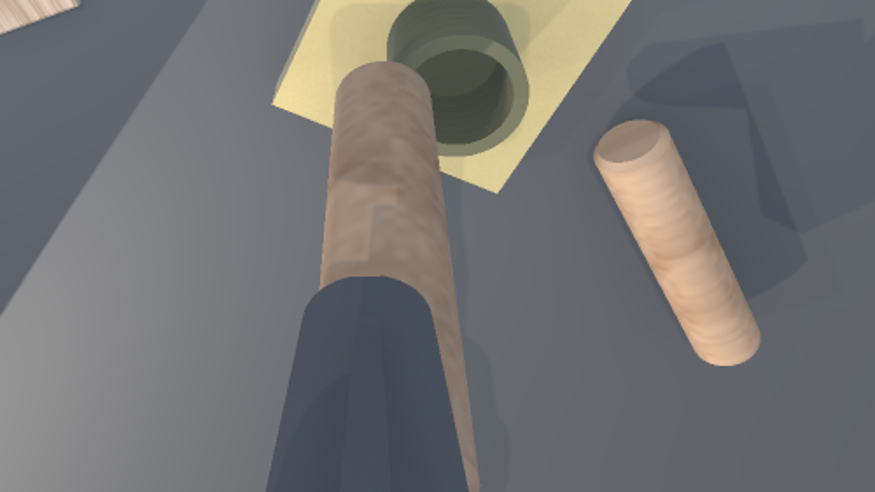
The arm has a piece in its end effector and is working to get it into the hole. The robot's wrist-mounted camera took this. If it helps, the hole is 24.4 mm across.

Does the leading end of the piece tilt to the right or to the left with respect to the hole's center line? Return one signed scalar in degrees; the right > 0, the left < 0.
0

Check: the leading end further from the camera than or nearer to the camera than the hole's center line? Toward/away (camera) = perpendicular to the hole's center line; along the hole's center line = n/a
nearer

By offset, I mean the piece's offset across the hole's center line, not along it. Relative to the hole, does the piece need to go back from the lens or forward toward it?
Back from the lens, 2.7 mm.

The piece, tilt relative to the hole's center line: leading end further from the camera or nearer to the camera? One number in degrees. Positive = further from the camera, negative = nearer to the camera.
-2

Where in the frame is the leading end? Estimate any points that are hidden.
(382, 98)

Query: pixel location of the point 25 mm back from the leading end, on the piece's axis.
(384, 167)

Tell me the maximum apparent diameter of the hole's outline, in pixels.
110

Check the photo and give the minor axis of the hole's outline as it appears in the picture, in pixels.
94

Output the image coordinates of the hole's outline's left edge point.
(404, 105)

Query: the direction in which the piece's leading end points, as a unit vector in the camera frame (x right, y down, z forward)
[0.00, -0.54, 0.84]

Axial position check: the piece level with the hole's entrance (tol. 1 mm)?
yes

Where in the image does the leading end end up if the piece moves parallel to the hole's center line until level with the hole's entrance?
(382, 97)
